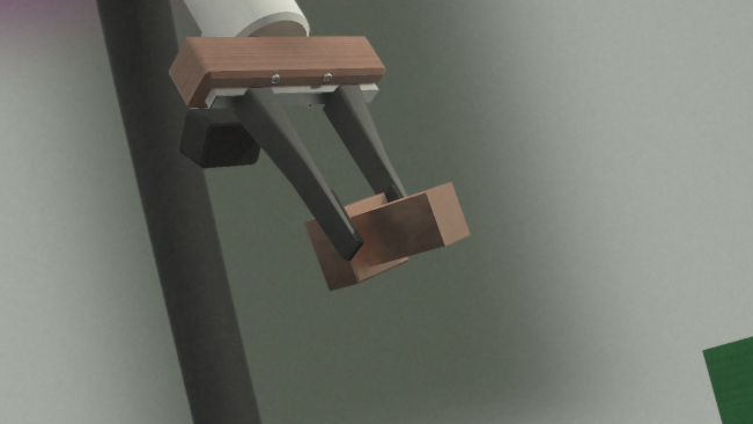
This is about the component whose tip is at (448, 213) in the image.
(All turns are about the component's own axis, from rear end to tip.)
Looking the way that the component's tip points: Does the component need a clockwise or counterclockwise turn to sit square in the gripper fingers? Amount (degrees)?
Counterclockwise, 12°
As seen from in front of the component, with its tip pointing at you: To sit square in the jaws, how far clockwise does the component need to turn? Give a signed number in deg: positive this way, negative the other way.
12
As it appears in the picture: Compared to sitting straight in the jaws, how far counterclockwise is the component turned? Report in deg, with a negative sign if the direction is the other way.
12
